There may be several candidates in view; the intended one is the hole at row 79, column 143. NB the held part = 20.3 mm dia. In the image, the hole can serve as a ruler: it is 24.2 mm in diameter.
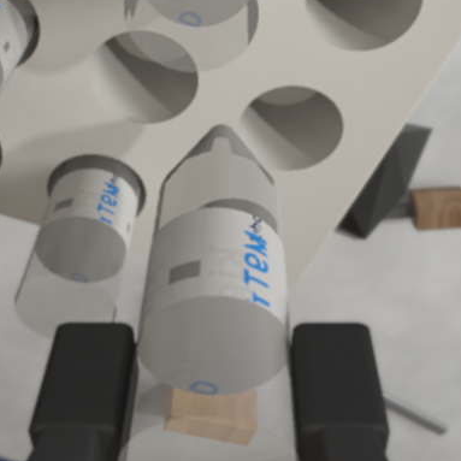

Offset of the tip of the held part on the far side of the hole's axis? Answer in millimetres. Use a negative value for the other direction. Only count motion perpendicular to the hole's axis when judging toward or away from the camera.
-3.2

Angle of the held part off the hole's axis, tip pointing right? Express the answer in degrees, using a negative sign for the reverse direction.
0.0

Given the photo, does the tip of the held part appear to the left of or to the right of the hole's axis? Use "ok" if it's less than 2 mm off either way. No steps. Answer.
right

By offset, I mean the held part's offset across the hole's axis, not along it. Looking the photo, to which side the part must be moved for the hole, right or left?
Left

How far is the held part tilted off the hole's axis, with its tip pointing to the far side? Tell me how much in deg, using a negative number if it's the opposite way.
0.0

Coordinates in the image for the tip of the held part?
(221, 134)

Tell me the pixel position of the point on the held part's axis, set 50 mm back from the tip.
(212, 374)

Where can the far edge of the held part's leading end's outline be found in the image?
(219, 145)

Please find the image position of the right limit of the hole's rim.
(198, 86)

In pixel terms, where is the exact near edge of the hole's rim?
(148, 31)

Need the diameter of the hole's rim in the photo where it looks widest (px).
111 px

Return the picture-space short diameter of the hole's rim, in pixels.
92 px

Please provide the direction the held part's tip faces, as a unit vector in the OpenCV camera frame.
[0.00, -0.50, 0.86]

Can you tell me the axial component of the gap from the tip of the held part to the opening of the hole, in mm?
20.9 mm

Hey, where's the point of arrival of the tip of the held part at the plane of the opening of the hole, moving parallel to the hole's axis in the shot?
(223, 77)
